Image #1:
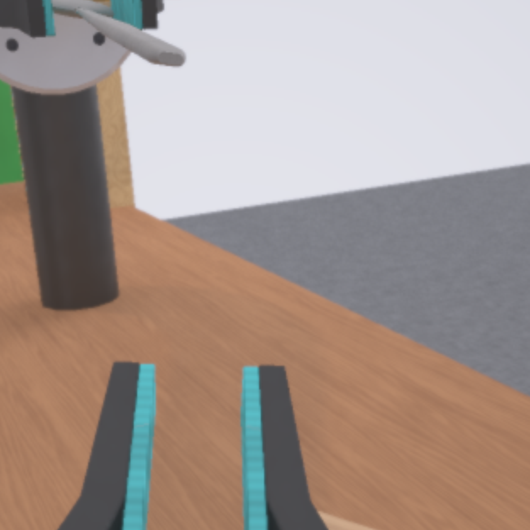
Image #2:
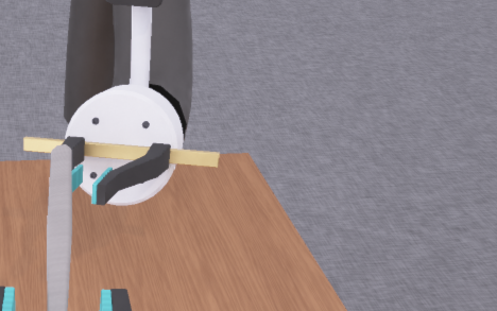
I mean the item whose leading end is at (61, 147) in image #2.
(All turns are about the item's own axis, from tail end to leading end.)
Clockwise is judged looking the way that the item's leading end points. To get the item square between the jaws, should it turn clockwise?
yes
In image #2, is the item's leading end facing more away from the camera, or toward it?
away
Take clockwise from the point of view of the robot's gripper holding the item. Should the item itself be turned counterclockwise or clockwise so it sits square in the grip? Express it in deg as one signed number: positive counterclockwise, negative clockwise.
-12
